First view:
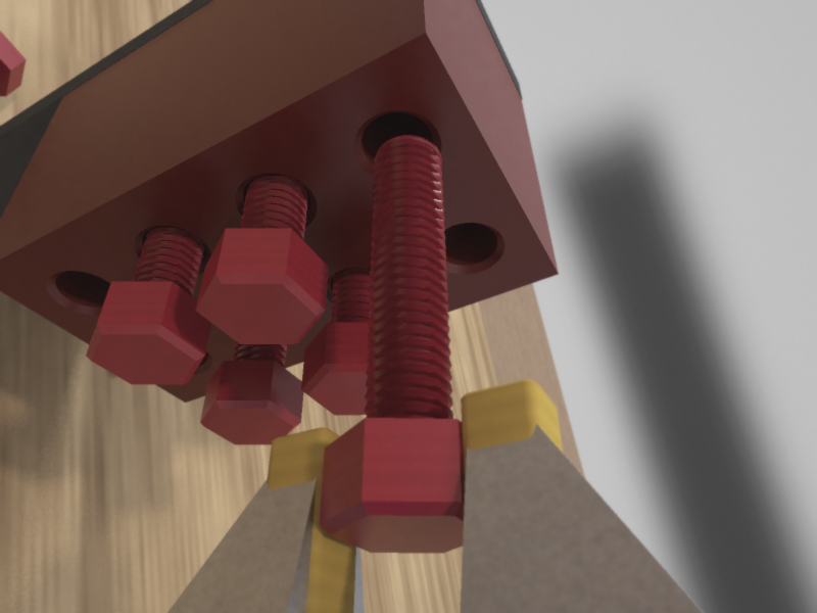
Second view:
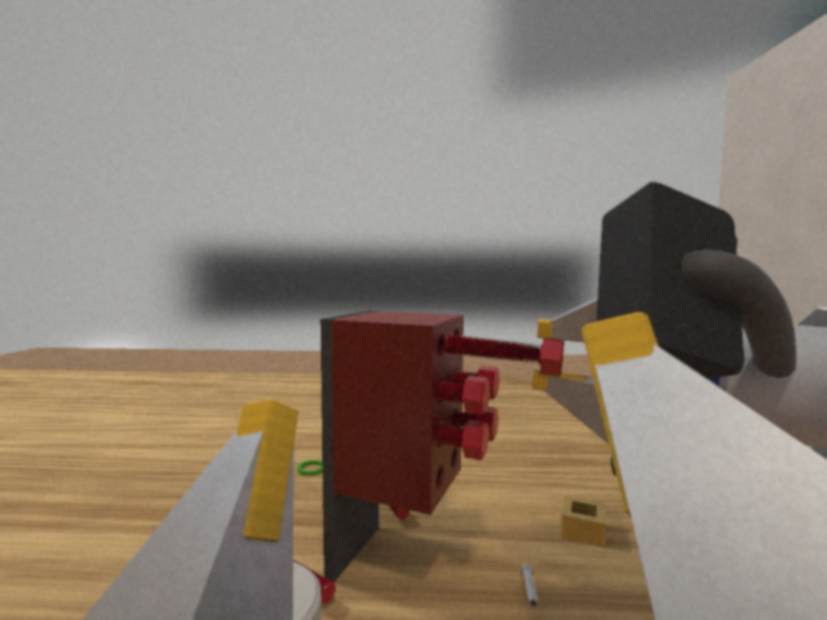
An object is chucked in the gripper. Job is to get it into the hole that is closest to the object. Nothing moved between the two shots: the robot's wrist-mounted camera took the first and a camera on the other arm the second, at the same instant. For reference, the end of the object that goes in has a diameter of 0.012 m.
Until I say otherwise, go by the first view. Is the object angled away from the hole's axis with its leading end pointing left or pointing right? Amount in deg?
Right, 1°
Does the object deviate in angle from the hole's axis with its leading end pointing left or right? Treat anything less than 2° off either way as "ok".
ok
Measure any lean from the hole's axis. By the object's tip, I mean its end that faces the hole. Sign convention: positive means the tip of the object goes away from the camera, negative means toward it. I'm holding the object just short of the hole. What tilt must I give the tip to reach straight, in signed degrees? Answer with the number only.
4
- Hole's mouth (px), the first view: (397, 148)
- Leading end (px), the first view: (408, 160)
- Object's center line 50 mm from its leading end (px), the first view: (408, 428)
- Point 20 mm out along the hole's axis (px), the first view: (398, 229)
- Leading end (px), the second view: (447, 343)
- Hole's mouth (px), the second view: (441, 346)
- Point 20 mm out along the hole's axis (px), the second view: (475, 348)
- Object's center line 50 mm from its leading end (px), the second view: (536, 353)
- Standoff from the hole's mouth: 3.2 mm
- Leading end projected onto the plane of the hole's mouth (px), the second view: (442, 343)
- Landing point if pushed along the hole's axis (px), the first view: (407, 148)
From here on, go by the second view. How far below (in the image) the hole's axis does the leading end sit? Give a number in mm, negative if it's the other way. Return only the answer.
-1.7
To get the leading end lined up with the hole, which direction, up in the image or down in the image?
Down
